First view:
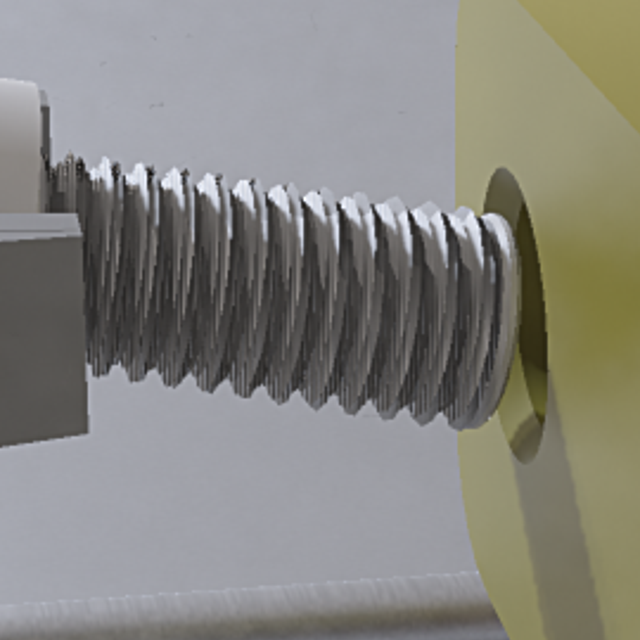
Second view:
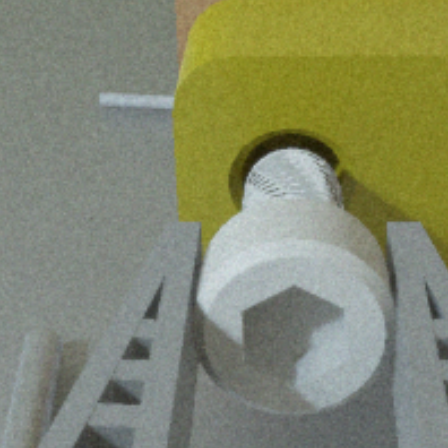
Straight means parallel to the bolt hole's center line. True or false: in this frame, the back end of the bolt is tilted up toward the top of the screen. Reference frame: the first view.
True

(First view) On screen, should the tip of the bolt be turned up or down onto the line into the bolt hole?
up

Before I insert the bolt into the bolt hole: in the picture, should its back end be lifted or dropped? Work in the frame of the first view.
Dropped

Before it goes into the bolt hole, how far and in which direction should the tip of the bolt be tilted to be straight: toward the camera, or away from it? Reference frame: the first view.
5° toward the camera

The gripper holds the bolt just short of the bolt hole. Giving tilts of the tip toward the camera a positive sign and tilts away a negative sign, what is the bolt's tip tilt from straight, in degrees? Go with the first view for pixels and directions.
-5°

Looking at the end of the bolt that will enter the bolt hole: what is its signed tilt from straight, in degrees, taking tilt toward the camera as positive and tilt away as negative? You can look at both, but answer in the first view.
-5°
